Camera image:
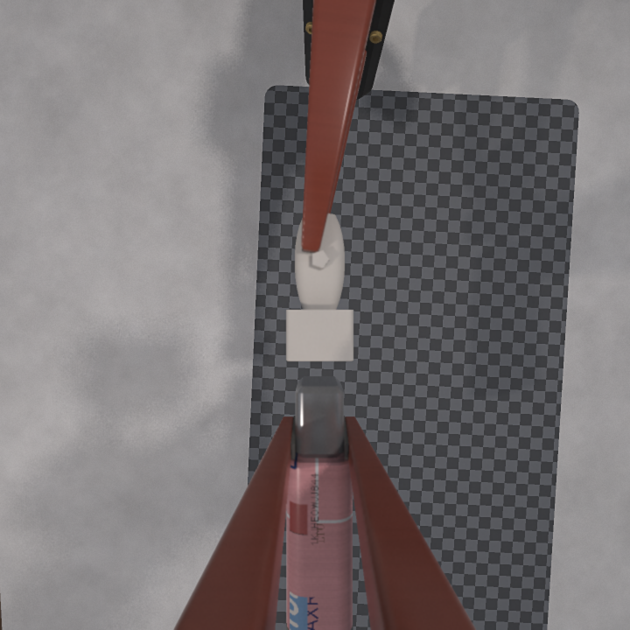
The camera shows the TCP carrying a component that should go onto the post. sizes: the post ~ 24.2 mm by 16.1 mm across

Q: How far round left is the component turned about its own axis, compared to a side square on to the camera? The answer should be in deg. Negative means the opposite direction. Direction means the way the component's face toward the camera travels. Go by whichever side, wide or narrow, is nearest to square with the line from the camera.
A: -0.7
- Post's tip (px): [319, 380]
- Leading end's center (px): [319, 356]
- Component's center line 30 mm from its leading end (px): [319, 272]
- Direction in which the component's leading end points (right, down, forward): [0.00, 1.00, 0.00]
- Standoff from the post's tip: 8.8 mm
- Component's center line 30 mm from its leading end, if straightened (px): [319, 272]
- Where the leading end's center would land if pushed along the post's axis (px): [319, 380]
